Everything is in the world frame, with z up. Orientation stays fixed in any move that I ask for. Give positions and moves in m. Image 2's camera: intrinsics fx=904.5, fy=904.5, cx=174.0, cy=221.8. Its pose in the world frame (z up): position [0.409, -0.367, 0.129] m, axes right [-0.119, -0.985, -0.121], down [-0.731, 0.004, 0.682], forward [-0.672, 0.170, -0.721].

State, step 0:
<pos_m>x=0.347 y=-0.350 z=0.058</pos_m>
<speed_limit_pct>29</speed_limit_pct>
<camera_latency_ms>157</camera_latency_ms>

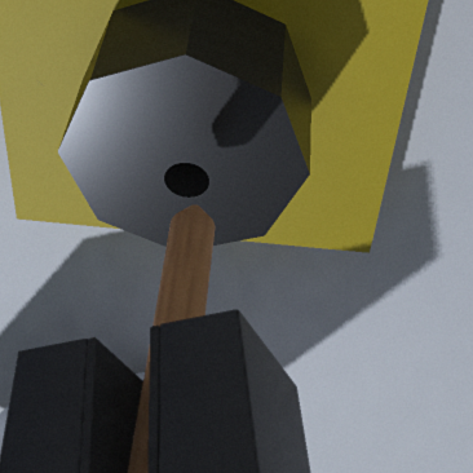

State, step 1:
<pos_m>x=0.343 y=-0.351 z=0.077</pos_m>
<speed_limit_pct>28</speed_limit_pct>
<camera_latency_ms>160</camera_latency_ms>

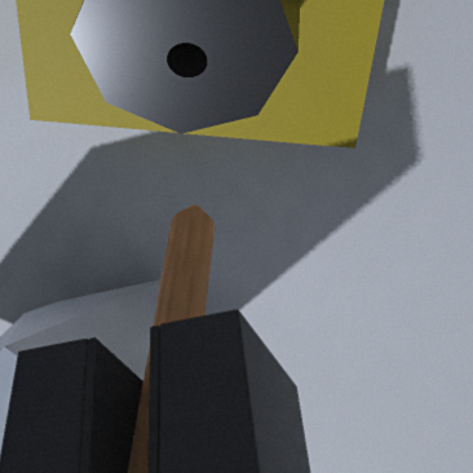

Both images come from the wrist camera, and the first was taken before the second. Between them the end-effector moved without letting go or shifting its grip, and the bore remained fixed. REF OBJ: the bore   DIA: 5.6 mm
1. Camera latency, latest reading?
160 ms
